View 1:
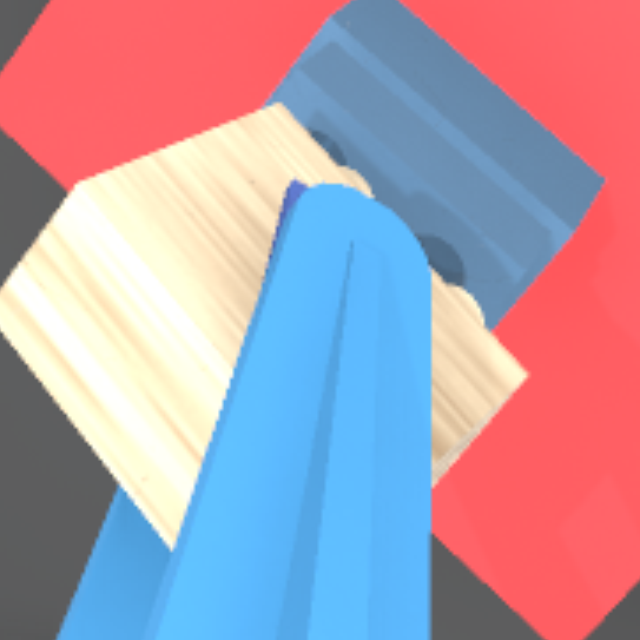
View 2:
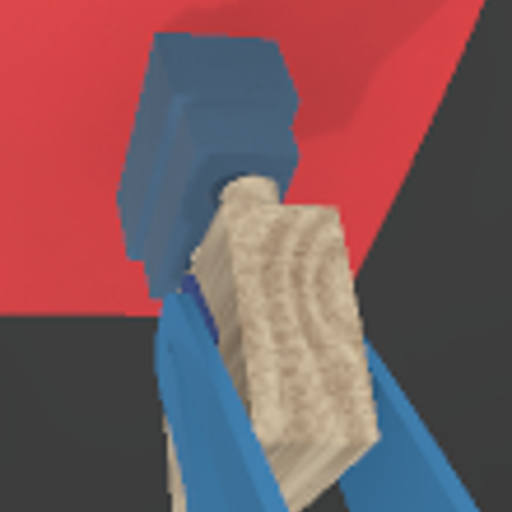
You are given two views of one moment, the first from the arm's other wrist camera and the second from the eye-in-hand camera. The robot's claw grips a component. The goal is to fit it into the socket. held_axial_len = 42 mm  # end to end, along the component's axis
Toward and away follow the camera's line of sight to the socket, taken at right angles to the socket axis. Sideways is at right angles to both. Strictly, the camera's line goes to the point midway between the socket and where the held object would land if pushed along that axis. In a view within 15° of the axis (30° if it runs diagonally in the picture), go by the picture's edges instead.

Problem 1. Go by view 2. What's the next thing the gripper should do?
Swing the component's rear end 5.3° to the right and 8.6° nearer to the camera, pivoting on its tip. Move the component 2 mm to the left and 5 mm further from the camera. Then push it straight in.

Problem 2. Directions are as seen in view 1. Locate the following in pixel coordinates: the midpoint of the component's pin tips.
[398, 260]

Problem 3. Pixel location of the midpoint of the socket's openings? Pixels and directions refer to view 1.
[370, 218]

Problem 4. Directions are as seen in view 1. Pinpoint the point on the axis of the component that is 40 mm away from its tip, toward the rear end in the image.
[172, 406]

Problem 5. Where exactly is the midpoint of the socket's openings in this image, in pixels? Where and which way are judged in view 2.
[221, 232]

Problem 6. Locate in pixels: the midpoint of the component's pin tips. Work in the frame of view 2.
[232, 221]

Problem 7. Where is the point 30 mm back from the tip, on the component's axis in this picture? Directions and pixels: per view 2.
[258, 411]

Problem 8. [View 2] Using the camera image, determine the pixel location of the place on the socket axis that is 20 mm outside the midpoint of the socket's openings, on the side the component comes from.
[248, 339]

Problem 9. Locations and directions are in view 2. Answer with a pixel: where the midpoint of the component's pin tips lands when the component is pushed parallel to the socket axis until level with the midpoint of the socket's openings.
[228, 208]

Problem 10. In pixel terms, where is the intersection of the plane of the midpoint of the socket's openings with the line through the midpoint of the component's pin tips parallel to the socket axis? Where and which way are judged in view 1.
[406, 249]
